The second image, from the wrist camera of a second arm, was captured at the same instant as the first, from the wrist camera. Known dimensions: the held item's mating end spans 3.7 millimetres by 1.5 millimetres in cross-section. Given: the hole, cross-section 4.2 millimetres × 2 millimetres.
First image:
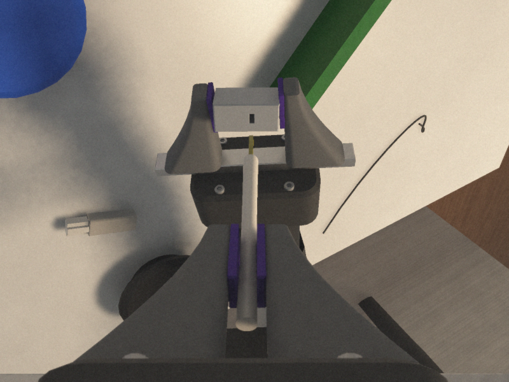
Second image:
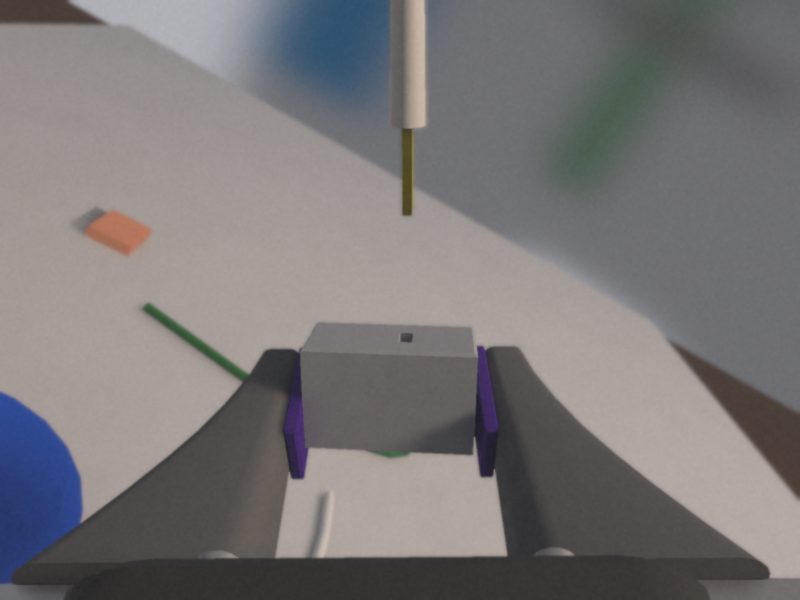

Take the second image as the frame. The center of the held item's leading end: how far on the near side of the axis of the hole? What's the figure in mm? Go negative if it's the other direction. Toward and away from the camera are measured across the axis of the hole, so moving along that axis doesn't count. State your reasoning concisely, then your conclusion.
The second image: tip at (407, 212), hole at (405, 337)
The first image: tip at (251, 139), hole at (251, 118)
Let g be the gap along the axis, d the offset away from the second image's camera, and s the offset to the right in the second image
s ≈ 0.1 mm
In the second image it looks 18.9 mm out along the axis: 0.93 g + 0.36 d = 18.9
In the first image it looks 7.5 mm out along the axis: 0.45 g - 0.89 d - 0.08 s = 7.5
Solving: g = 19.7 mm, d = 1.5 mm
=> -1.5
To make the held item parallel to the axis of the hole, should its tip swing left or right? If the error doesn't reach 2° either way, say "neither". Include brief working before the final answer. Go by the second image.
Tip at (407, 212)
20 mm back along its center line: (407, 74)
If it were straight, that would be at (409, 74)
The difference has a component of 1.8 px left
At about 7.04 px/mm, that's 1.8 / 7.04 = 0.3 mm
Its tail end leans asin(0.3 / 20) = 1° that way, so its tip points right
=> neither
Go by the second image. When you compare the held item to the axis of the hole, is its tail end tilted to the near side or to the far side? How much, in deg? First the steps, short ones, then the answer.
If it were straight, the held item would be seen about 80° from end-on
It's seen about 75° from end-on
Its tail end leans 80 - 75 = 5° to the near side, so its tip points to the far side
=> 5° to the near side
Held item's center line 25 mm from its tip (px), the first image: (250, 184)
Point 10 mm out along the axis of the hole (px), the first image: (251, 130)
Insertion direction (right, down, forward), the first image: [0.01, -0.59, 0.80]
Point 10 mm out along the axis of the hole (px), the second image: (406, 276)
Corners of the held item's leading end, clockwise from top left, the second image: (403, 209), (413, 209), (412, 216), (402, 216)
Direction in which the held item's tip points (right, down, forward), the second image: [0.01, 0.92, 0.38]
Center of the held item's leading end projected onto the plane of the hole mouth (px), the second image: (406, 333)
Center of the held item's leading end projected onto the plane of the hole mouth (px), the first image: (251, 115)
